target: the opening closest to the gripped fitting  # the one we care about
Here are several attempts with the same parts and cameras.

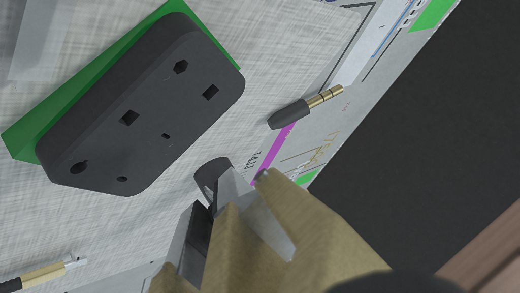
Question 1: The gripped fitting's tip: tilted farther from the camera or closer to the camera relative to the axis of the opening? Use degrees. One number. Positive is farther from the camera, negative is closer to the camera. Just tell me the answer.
0.0
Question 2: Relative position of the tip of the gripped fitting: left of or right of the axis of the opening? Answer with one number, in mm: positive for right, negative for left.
0
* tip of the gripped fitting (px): (204, 186)
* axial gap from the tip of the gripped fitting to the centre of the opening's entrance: 31 mm

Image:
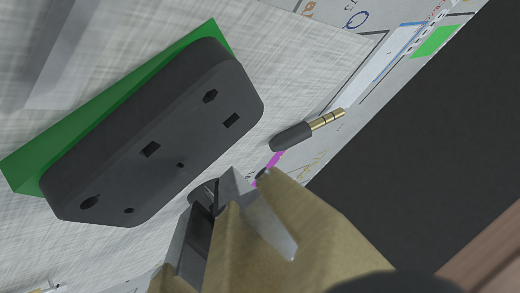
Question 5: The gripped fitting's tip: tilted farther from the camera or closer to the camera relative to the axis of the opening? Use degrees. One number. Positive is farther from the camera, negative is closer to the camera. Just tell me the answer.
0.1
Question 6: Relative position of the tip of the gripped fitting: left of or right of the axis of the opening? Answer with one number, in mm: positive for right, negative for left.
2
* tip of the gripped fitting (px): (204, 186)
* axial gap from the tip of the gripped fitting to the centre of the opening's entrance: 12 mm

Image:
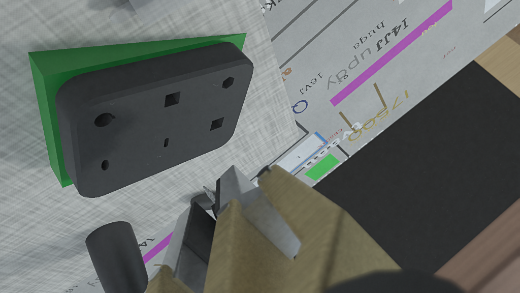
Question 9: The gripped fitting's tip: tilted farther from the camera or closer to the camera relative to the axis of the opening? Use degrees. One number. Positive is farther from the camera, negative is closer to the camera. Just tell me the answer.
-8.7
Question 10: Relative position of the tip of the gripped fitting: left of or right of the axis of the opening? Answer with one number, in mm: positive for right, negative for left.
1
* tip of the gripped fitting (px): (203, 186)
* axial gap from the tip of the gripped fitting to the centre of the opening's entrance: 30 mm

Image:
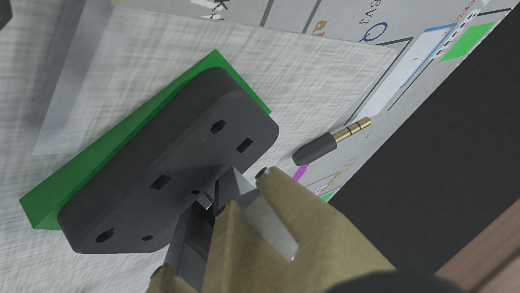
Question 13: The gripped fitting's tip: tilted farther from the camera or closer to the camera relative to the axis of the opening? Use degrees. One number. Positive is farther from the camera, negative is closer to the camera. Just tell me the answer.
-1.5
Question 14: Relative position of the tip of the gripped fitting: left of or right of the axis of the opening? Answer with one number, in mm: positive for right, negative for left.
4
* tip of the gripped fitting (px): (203, 187)
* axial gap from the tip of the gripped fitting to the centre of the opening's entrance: 0 mm

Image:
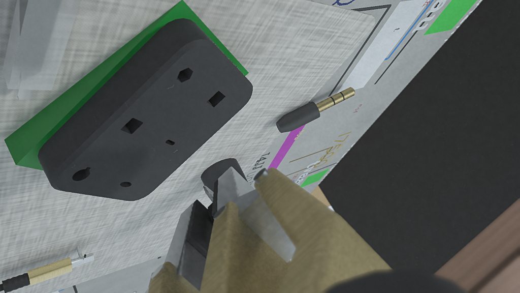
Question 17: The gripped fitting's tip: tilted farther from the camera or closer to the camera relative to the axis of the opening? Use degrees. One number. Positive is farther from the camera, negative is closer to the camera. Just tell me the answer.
0.2
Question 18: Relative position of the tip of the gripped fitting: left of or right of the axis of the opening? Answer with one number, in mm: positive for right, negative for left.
1
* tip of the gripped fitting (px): (204, 186)
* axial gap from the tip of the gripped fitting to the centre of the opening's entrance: 27 mm

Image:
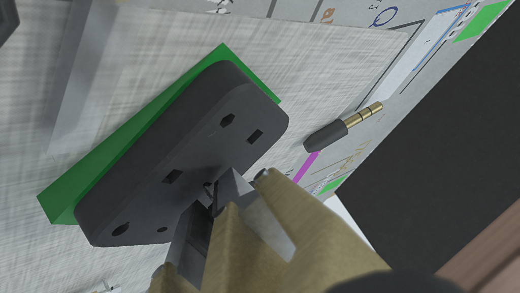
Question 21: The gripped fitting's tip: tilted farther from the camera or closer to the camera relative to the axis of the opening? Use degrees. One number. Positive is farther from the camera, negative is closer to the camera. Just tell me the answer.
0.0
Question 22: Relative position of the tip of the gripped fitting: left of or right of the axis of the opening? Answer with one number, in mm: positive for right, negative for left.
-2
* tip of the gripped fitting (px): (204, 186)
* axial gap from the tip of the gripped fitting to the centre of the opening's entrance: 0 mm

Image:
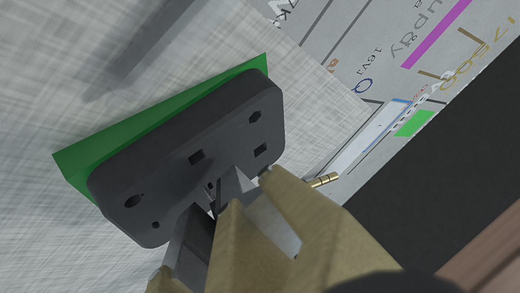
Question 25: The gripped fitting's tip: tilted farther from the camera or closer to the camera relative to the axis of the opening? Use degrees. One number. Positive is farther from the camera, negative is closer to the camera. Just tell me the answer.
-1.3
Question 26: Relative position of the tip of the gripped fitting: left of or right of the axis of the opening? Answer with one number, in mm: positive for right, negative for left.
-3
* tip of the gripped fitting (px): (204, 187)
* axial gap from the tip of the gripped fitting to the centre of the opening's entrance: 3 mm

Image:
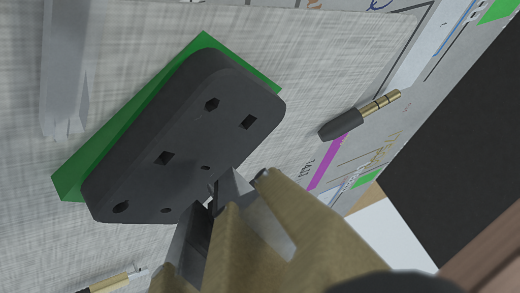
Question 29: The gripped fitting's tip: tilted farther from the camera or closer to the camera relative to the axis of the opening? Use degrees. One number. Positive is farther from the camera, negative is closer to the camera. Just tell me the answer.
4.3
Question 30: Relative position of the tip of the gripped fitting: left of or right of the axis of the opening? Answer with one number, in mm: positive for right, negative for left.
-3
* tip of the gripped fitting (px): (208, 184)
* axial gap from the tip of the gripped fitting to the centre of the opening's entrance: 9 mm
